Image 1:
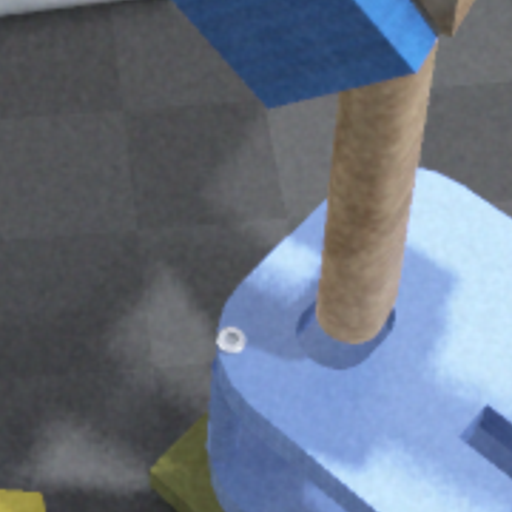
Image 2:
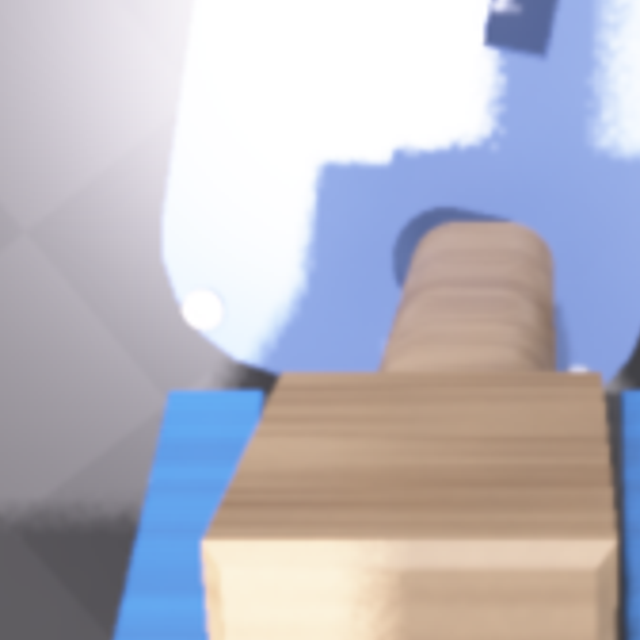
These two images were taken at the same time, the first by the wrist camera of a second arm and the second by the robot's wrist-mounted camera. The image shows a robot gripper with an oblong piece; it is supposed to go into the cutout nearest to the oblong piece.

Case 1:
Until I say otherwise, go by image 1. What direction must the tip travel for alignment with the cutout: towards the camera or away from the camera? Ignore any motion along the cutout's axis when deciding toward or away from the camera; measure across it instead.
away

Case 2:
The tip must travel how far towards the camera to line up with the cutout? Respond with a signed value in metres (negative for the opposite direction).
-0.0019

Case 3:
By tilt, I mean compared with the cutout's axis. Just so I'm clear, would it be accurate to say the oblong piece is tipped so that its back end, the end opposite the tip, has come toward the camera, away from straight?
No

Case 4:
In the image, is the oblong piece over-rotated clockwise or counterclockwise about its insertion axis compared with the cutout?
counterclockwise

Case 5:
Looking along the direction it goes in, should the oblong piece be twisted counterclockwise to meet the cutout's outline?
No.

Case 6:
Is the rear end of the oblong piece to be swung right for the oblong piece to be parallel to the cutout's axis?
yes

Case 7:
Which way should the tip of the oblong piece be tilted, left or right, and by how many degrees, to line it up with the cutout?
Left, 2 degrees
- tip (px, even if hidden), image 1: (356, 304)
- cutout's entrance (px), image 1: (346, 322)
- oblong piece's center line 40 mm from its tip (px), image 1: (381, 116)
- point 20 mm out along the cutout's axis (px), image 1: (359, 245)
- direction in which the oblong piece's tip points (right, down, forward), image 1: [0.02, 0.77, 0.64]
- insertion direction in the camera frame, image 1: [0.01, 0.73, 0.68]
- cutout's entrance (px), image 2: (469, 266)
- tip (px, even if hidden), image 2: (483, 267)
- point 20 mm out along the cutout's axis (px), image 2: (469, 308)
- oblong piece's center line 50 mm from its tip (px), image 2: (459, 428)
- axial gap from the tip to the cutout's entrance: 0.0083 m
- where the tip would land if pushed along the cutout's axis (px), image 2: (483, 251)
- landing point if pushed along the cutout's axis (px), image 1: (351, 335)

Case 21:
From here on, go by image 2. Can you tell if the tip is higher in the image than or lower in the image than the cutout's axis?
higher
